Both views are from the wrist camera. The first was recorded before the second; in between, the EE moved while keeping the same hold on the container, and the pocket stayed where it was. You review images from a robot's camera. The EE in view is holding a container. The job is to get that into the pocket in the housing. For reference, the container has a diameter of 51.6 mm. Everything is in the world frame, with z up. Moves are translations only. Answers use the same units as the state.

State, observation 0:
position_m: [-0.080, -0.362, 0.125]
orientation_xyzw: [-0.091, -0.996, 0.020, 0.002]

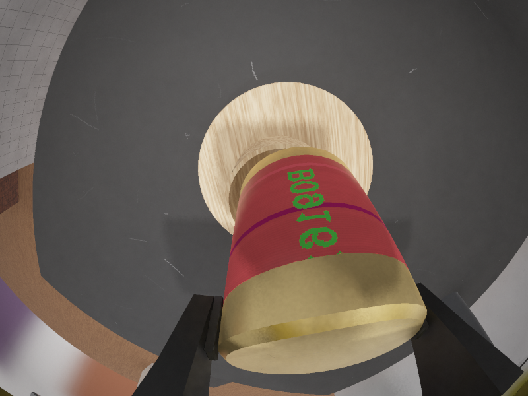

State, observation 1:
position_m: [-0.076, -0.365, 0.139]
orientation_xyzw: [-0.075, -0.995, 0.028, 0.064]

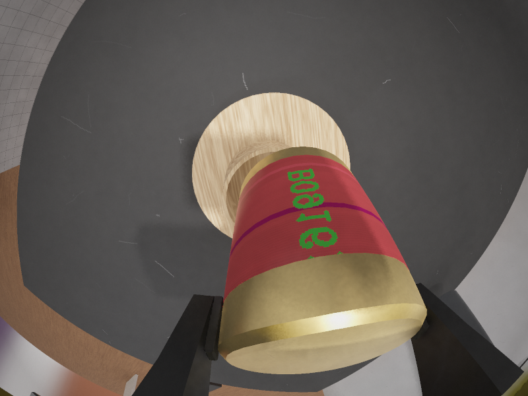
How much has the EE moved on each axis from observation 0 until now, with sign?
[0.004, -0.003, 0.014]
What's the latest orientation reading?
[-0.075, -0.995, 0.028, 0.064]
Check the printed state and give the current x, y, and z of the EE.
[-0.076, -0.365, 0.139]
